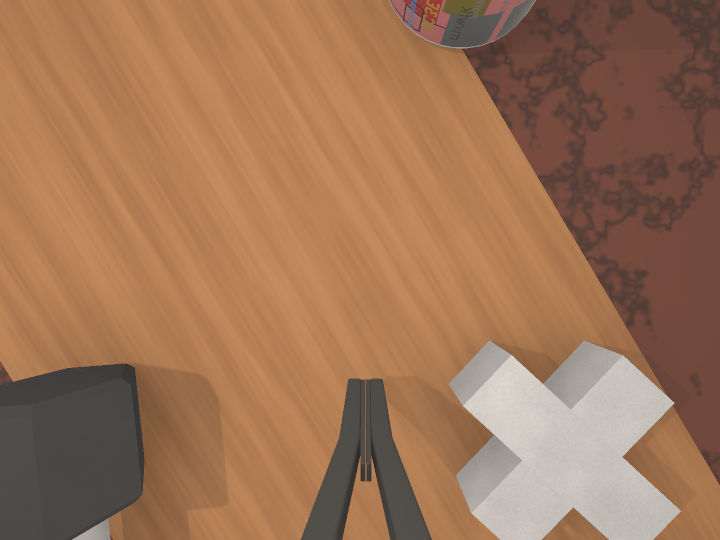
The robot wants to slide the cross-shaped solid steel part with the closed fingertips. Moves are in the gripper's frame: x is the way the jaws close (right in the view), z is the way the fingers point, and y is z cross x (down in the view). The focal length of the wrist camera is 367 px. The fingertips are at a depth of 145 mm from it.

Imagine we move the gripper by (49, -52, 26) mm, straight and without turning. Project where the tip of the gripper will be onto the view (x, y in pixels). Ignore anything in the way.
(489, 241)

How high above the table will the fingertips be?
16 mm

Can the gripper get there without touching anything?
Yes
